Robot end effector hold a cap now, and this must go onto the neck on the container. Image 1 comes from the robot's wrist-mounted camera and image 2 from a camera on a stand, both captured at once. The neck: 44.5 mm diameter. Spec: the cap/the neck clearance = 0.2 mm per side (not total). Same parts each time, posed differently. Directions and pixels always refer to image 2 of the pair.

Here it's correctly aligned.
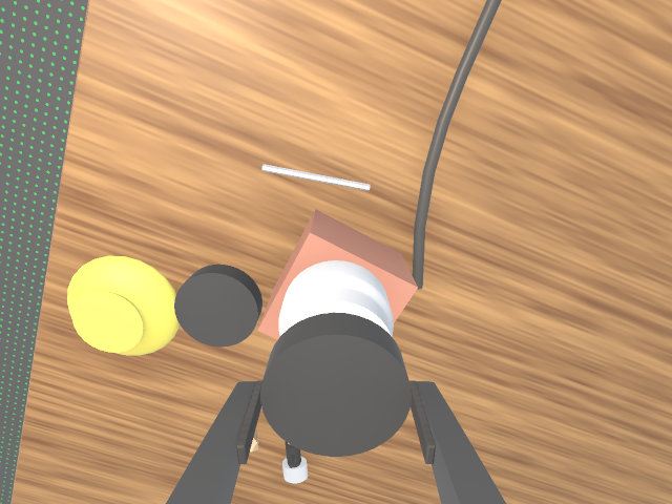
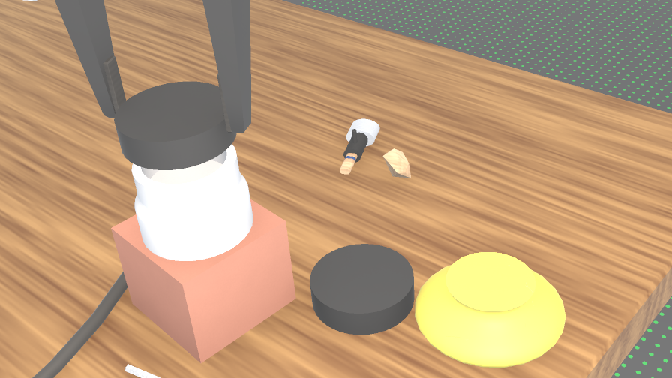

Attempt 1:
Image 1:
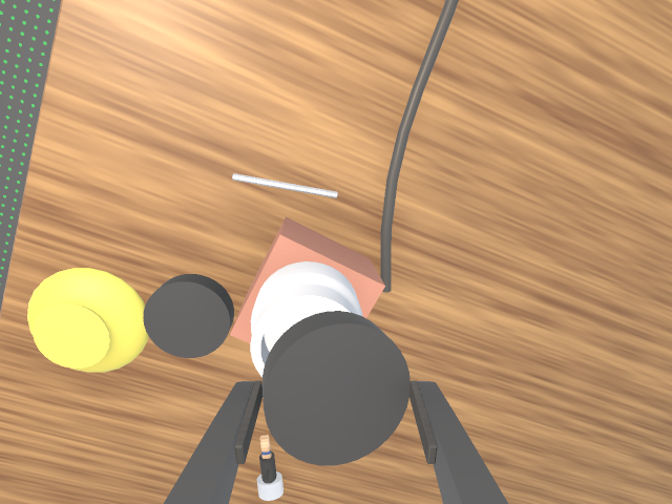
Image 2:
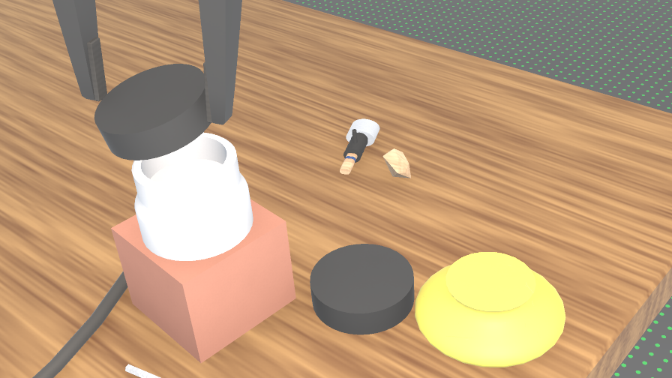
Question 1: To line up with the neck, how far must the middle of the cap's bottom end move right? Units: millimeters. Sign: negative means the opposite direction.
5.6
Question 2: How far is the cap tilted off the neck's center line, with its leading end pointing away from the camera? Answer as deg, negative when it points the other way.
1.2
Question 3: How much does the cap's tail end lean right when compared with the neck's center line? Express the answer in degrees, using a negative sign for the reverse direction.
-11.5
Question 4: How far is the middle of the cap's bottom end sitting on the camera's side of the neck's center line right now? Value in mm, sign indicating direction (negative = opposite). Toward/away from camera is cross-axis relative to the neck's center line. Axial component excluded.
-6.4
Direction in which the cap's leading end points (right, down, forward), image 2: [0.26, 0.74, 0.62]
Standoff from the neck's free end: 15.2 mm

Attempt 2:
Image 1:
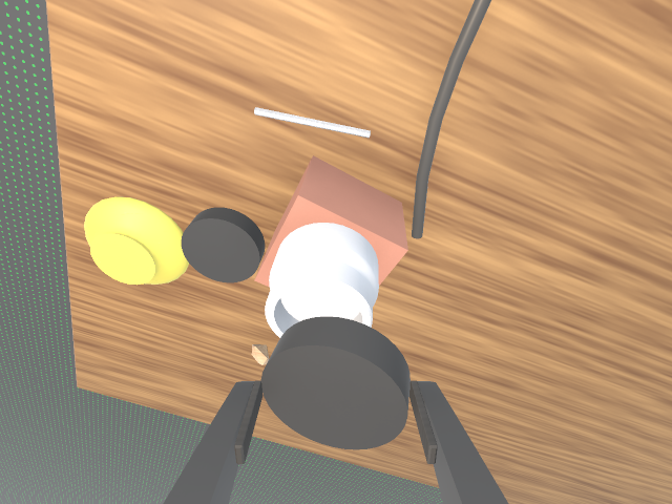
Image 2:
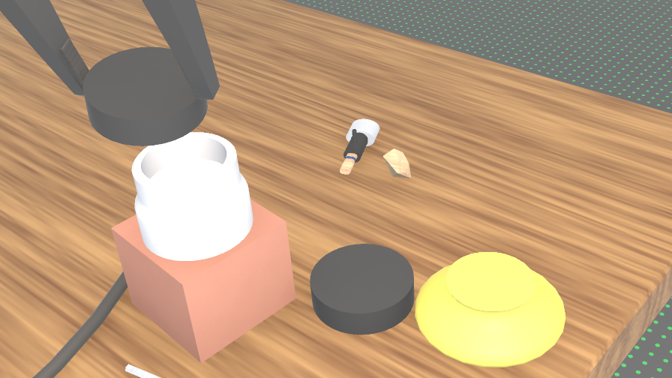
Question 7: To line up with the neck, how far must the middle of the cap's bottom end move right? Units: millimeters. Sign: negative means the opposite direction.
9.7
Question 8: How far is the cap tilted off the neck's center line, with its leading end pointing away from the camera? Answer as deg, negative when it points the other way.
9.6
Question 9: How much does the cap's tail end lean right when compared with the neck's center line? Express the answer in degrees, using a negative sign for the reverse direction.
4.0
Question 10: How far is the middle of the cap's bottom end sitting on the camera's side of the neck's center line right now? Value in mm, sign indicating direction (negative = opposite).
-5.5
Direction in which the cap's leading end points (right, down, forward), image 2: [-0.04, 0.72, 0.69]
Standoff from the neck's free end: 24.1 mm

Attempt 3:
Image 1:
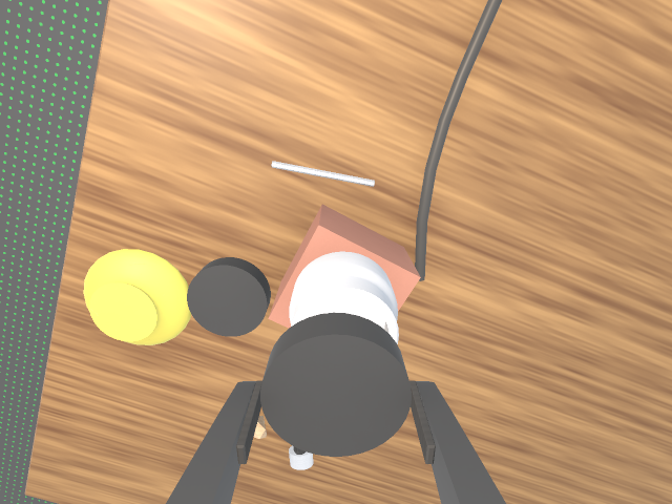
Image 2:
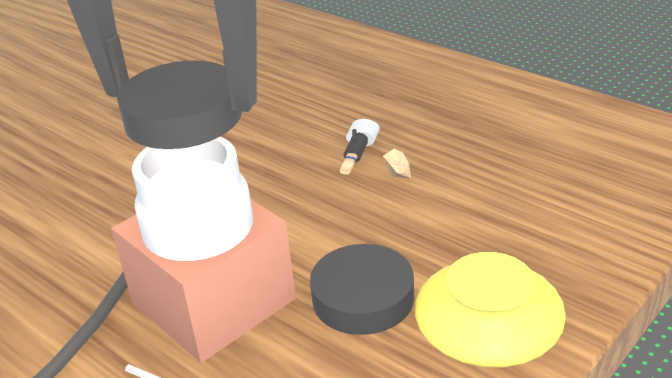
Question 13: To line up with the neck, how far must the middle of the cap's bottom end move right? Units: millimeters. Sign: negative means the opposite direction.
-3.3
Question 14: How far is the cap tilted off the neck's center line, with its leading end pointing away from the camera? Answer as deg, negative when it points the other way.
0.0
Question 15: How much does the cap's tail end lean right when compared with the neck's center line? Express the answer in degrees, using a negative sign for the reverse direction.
0.0
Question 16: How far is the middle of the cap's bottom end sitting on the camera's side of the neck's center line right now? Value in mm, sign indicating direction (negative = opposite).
1.2
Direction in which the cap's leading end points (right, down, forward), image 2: [0.07, 0.81, 0.58]
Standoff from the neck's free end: 20.5 mm

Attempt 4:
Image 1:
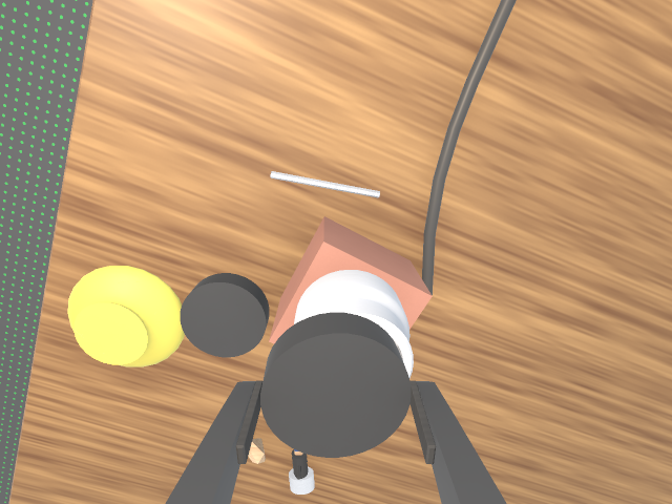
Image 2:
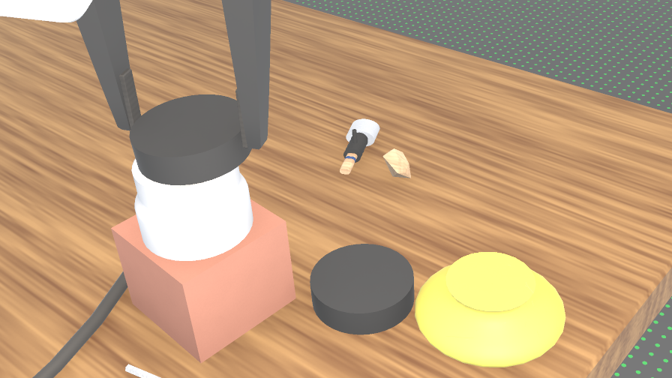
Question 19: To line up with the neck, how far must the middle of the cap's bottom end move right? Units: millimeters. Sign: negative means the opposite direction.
-5.2
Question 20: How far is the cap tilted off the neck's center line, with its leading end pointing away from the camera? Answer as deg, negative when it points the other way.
-0.6
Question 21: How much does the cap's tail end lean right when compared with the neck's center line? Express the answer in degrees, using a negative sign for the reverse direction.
-2.2
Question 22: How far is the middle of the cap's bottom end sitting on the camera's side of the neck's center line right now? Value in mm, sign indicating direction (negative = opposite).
6.1
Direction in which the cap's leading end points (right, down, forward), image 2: [0.11, 0.81, 0.58]
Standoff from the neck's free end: 6.3 mm
